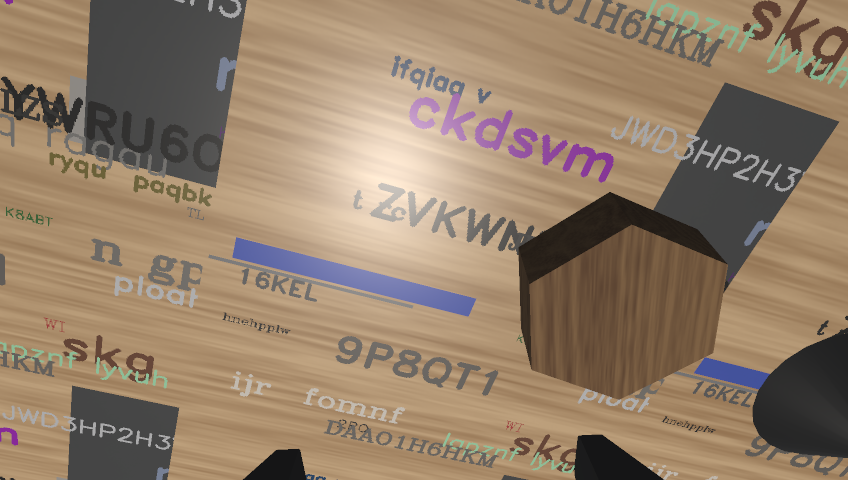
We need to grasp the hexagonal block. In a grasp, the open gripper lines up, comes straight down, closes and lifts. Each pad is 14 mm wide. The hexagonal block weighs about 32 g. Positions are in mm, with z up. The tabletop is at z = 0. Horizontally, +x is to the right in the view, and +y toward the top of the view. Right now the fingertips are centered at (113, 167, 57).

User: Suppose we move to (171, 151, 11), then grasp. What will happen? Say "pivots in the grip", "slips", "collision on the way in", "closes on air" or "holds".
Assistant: slips
